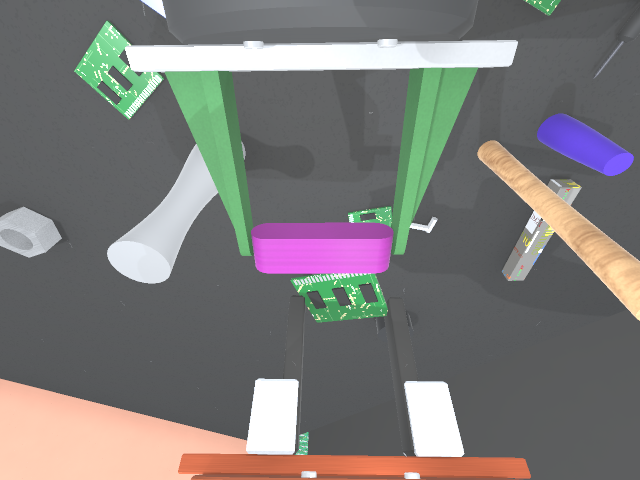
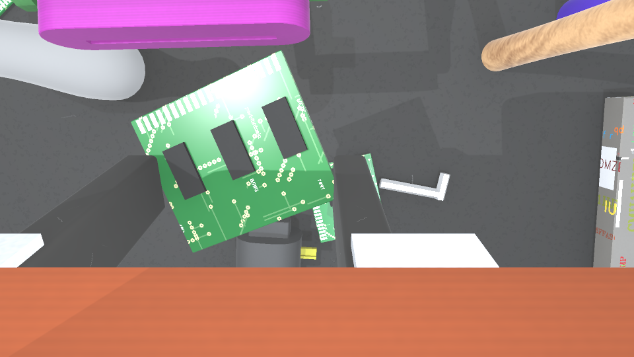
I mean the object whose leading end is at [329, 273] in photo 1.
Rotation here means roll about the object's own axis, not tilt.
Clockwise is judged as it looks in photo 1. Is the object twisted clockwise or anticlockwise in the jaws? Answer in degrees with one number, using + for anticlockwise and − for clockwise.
-9
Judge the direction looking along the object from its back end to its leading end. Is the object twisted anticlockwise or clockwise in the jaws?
Anticlockwise
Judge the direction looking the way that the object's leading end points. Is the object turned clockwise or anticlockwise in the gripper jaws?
Anticlockwise
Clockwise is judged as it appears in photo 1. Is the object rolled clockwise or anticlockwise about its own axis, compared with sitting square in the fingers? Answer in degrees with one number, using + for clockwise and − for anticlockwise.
9
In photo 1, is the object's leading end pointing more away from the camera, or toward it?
Toward
